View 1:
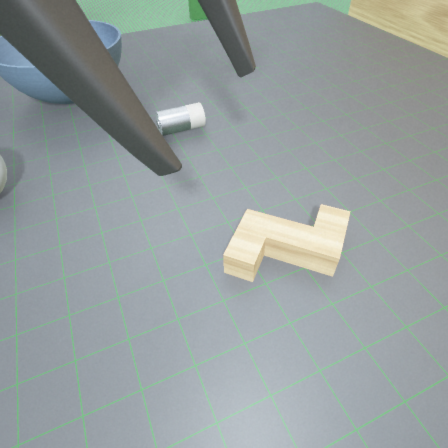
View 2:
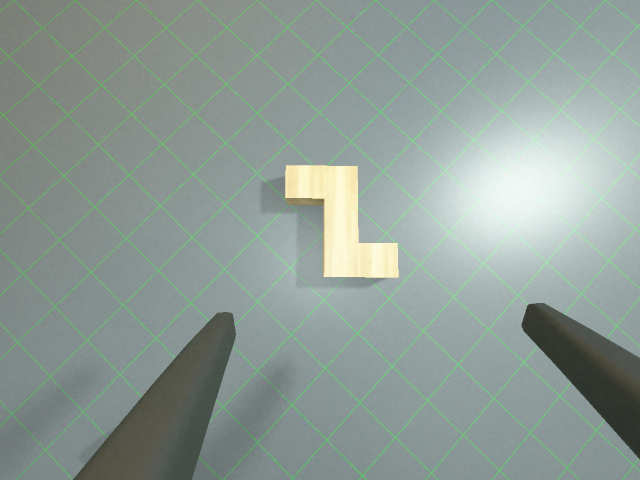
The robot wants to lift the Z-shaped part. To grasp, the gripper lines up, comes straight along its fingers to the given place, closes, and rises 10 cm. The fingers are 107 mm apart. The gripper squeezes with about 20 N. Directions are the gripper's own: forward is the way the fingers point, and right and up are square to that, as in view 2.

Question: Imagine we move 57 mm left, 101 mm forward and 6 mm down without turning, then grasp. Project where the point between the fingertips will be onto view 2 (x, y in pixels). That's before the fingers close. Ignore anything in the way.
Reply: [263, 232]

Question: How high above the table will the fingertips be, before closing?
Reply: 18 mm

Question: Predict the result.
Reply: A finger hits the Z-shaped part on the way in.

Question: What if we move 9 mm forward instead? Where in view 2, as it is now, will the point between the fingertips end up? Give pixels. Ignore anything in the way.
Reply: [376, 304]

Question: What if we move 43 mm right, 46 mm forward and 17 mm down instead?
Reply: [441, 287]
